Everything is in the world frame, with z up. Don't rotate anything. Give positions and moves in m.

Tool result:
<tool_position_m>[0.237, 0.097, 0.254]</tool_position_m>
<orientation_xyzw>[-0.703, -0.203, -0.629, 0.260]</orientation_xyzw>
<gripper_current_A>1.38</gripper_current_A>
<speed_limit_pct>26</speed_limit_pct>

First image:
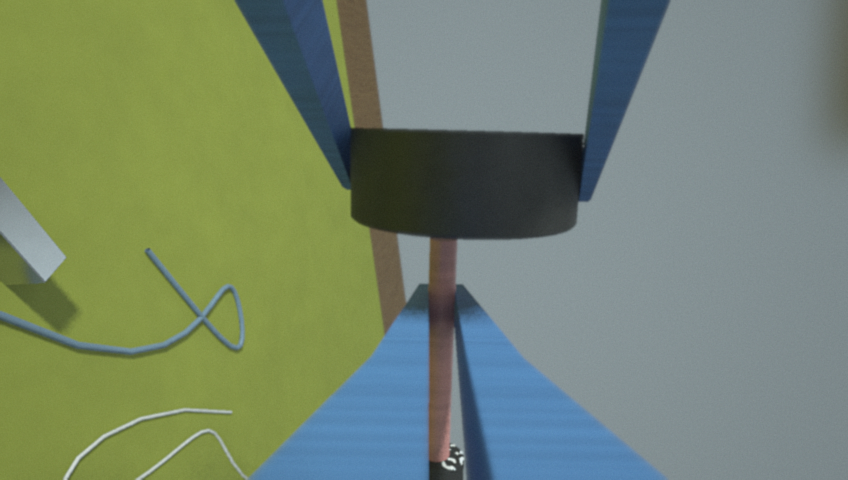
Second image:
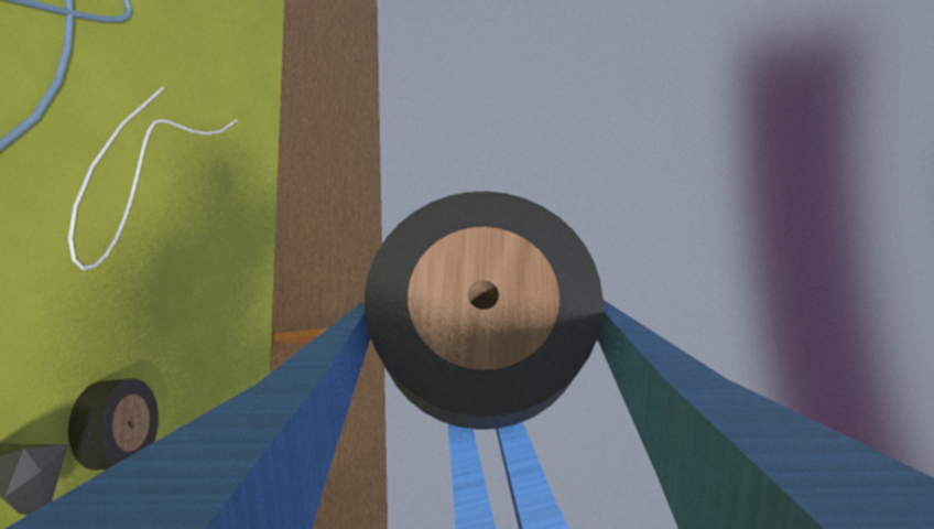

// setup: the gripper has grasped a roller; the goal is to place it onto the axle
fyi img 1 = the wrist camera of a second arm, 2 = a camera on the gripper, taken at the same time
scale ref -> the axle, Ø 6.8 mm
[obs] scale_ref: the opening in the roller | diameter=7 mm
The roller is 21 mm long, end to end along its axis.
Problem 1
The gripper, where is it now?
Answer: [0.237, 0.097, 0.254]
